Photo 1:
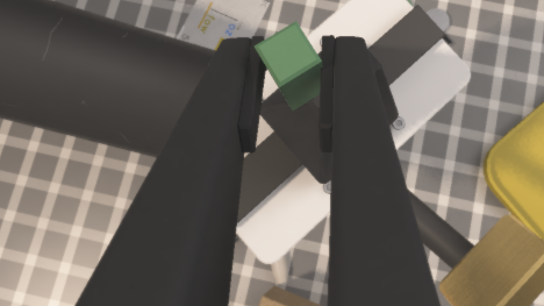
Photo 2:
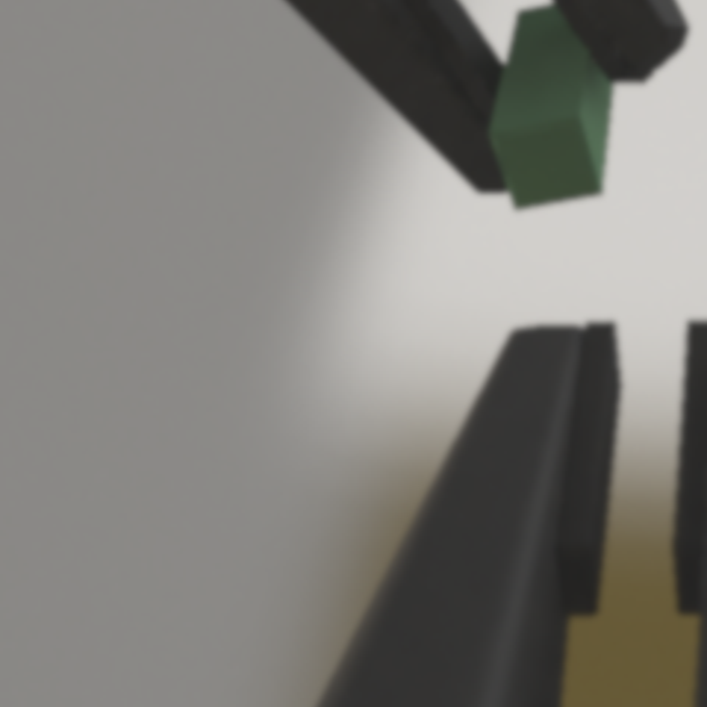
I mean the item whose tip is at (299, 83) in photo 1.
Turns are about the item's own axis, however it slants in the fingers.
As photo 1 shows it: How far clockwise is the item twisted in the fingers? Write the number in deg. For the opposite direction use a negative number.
-32

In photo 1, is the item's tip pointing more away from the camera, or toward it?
Away

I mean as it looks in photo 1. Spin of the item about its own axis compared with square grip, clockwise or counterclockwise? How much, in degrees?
Counterclockwise, 32°
